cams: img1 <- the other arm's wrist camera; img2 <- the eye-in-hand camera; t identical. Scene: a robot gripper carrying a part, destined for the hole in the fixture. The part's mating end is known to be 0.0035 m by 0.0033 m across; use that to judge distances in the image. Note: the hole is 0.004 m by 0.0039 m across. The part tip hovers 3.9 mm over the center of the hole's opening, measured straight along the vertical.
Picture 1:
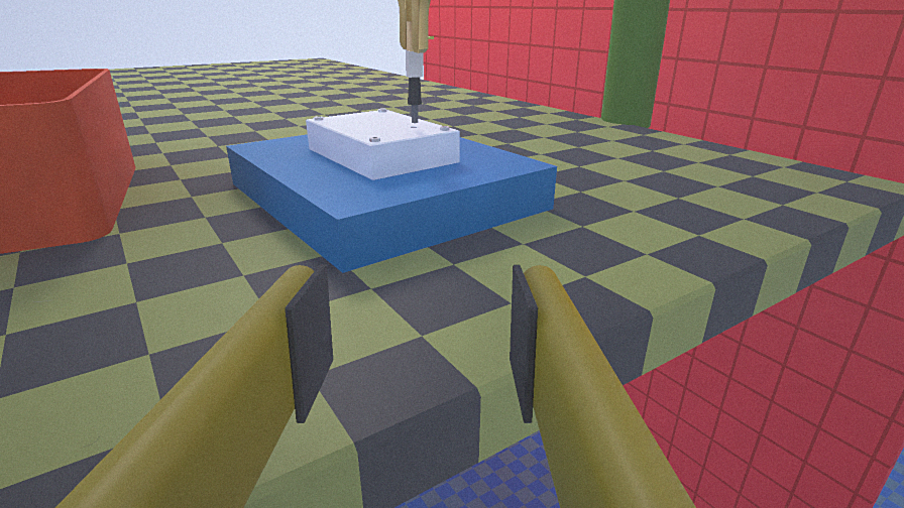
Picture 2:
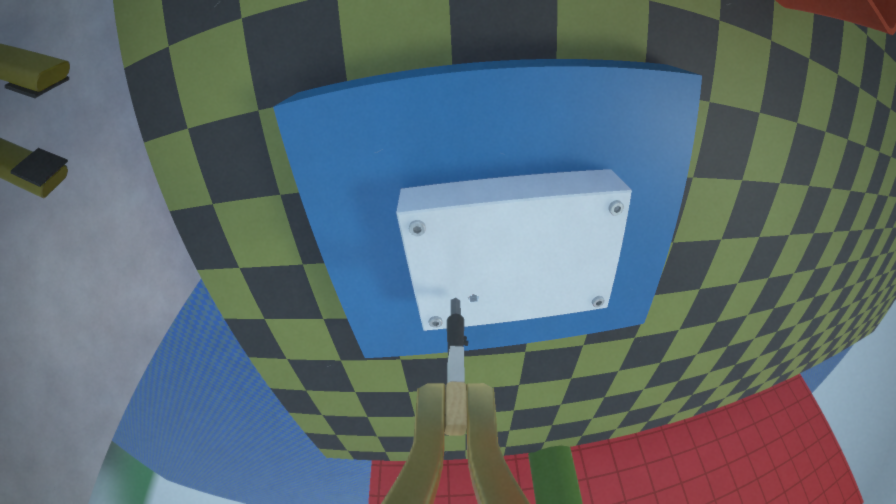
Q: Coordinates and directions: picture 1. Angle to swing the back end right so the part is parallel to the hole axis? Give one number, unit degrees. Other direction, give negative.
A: -1
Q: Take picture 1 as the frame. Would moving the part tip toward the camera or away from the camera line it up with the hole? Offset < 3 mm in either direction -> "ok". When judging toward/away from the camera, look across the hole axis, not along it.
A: Away
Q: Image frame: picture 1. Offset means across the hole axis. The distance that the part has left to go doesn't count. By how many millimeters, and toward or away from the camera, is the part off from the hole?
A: 7.2 mm toward the camera.
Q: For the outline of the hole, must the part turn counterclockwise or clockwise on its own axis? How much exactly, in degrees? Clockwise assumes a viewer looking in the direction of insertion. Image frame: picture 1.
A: Can't tell exactly from this view: probably between 7° counterclockwise and 37° counterclockwise. A closer look or another angle would help.
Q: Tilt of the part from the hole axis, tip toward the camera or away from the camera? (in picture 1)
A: Away
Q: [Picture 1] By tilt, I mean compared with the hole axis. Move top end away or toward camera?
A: away
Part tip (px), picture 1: (414, 122)
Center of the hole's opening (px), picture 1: (413, 127)
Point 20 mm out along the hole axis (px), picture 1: (412, 88)
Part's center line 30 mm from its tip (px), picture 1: (414, 60)
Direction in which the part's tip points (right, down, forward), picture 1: [-0.03, 0.88, 0.47]
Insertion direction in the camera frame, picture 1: [0.00, 0.90, 0.44]
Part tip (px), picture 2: (455, 301)
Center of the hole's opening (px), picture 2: (473, 298)
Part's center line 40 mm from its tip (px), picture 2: (455, 404)
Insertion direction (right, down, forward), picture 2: [-0.03, -0.59, 0.81]
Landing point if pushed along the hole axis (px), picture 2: (454, 293)
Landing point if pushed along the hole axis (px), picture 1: (414, 130)
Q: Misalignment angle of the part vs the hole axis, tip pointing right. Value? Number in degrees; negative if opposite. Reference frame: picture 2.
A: +3
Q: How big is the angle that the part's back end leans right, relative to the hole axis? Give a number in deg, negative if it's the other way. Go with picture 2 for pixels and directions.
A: -3
